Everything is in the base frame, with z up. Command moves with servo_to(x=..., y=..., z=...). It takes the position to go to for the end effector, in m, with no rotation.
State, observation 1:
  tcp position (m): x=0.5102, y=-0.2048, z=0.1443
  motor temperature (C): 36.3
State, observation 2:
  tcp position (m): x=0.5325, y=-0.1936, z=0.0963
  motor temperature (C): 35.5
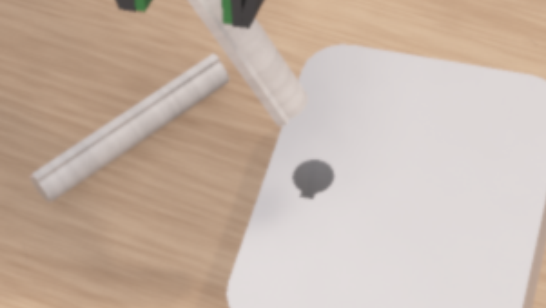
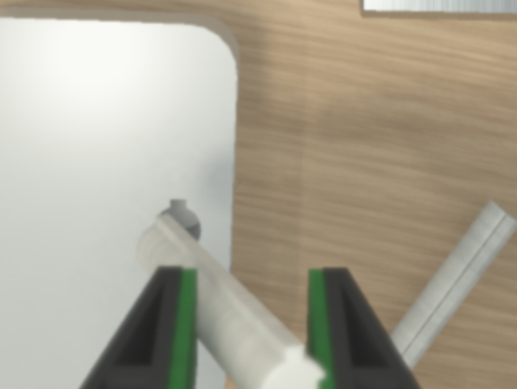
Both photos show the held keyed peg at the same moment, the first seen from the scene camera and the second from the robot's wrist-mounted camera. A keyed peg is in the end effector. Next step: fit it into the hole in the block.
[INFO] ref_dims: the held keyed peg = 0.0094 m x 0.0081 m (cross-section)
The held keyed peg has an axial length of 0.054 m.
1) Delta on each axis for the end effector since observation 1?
x=0.0223, y=0.0112, z=-0.0480
